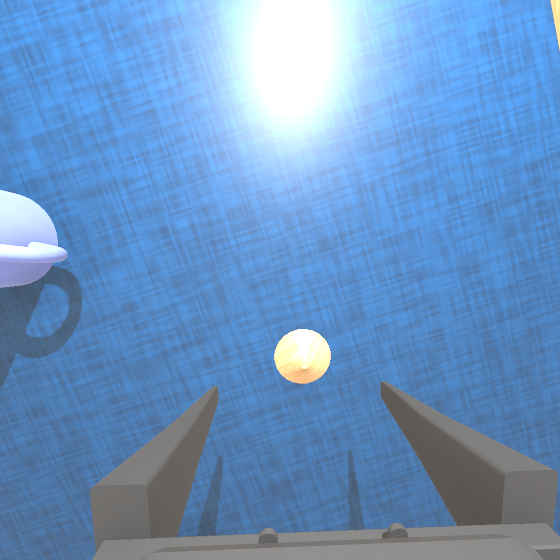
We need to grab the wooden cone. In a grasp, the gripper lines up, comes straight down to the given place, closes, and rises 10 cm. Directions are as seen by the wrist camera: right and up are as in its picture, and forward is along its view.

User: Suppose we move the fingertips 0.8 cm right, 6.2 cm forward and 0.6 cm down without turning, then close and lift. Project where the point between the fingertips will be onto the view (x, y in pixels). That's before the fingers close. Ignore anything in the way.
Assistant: (302, 364)

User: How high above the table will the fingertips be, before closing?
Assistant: 0.8 cm

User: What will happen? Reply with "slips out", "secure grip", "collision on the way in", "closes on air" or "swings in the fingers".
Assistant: slips out

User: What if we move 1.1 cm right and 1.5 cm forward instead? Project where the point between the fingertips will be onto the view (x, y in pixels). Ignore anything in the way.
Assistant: (314, 380)

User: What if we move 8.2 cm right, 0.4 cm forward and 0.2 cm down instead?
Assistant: (427, 391)

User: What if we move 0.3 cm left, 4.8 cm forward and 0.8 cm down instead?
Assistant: (290, 372)
